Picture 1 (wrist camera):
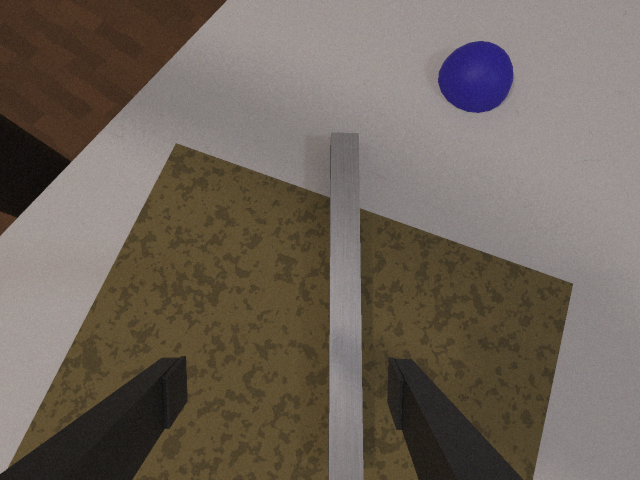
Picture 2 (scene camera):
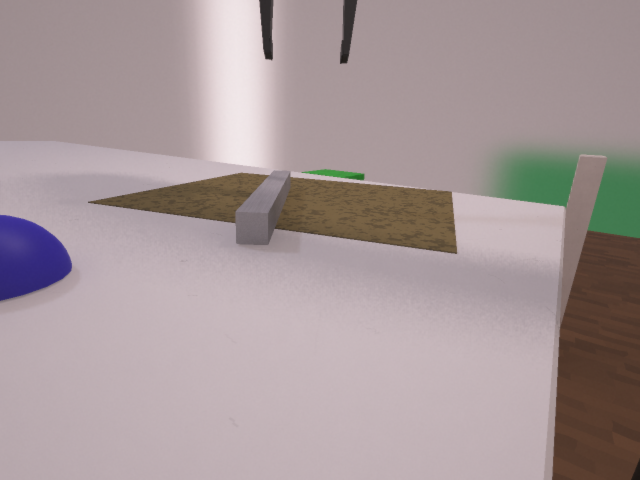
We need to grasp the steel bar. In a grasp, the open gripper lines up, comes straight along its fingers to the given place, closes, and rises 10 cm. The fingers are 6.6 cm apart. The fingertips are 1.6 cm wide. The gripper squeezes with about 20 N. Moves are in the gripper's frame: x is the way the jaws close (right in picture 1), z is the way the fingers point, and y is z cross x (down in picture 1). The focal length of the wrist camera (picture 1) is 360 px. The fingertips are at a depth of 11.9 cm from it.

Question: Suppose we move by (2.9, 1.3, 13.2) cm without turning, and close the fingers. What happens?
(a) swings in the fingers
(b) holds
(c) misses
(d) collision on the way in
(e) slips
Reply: b

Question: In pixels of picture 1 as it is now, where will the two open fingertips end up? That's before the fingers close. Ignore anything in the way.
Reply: (298, 303) and (392, 303)

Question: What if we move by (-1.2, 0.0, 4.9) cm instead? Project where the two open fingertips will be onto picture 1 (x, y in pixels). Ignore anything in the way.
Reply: (200, 326) and (342, 327)

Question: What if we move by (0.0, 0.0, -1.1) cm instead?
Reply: (174, 396) and (394, 397)

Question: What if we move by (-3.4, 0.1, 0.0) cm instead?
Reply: (82, 380) and (283, 381)

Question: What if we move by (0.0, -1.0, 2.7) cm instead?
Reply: (211, 321) and (375, 322)

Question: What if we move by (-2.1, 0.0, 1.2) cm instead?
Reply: (140, 361) and (322, 363)

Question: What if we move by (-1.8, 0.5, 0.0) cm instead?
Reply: (132, 391) and (331, 392)

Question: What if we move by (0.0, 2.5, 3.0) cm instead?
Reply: (215, 399) and (372, 400)
